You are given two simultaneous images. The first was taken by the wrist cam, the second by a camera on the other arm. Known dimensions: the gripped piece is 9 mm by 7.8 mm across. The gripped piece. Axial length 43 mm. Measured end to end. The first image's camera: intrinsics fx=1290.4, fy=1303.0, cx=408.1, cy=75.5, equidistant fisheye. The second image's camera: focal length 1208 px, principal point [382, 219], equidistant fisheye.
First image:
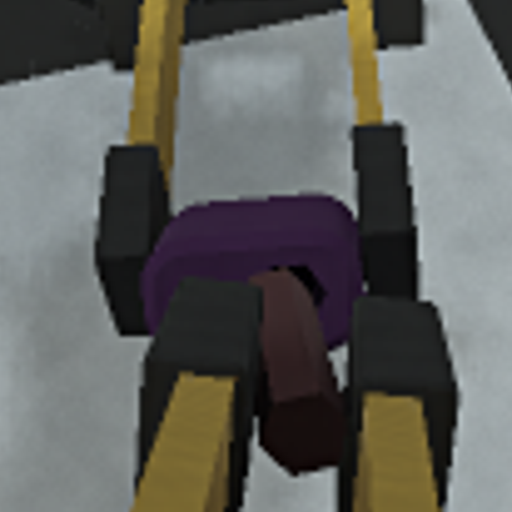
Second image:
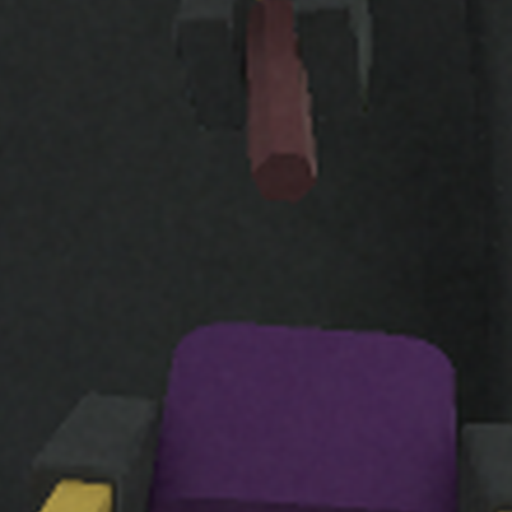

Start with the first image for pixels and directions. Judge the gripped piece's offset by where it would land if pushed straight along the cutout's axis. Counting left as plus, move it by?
-2.1 mm

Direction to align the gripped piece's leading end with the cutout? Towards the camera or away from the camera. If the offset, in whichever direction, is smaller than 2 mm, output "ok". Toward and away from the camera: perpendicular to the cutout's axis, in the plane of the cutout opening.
away

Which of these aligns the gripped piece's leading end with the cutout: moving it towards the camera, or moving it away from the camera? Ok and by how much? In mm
away, 7.0 mm

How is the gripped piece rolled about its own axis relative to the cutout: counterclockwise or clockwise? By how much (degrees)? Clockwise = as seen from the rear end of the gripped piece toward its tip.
counterclockwise, 7 deg

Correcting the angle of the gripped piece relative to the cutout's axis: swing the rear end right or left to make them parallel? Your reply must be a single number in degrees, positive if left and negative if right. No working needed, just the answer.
7
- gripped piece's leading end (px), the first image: [275, 301]
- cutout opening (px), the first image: [291, 295]
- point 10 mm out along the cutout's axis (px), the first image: [289, 315]
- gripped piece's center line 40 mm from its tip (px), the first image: [303, 424]
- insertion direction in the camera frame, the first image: [-0.05, -0.11, 0.99]
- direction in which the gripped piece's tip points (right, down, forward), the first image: [-0.17, -0.13, 0.98]
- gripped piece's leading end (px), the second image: [284, 177]
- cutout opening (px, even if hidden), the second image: [263, 368]
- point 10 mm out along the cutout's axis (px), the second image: [269, 310]
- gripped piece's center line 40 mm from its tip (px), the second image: [274, 26]
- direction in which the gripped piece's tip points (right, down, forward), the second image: [0.11, 0.63, -0.77]
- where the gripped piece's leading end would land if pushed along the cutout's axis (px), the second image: [266, 325]
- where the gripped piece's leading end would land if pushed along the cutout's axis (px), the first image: [284, 247]
